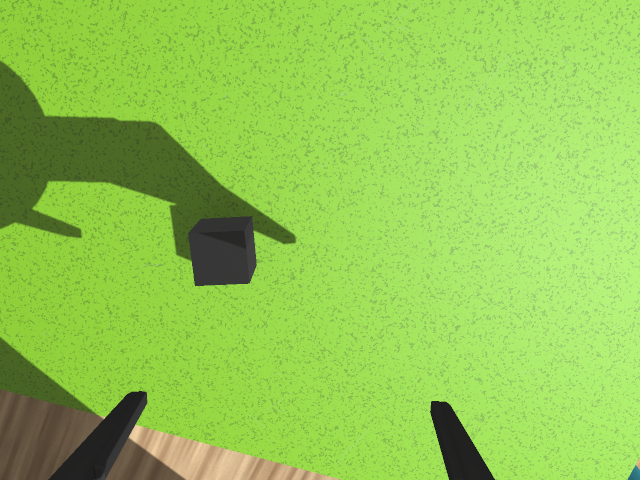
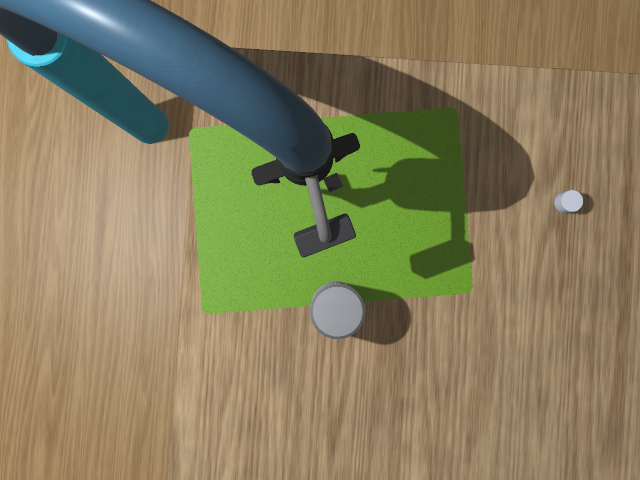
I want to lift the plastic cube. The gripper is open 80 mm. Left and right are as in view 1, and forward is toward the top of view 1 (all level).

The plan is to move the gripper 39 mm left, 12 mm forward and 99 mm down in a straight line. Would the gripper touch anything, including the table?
Yes.
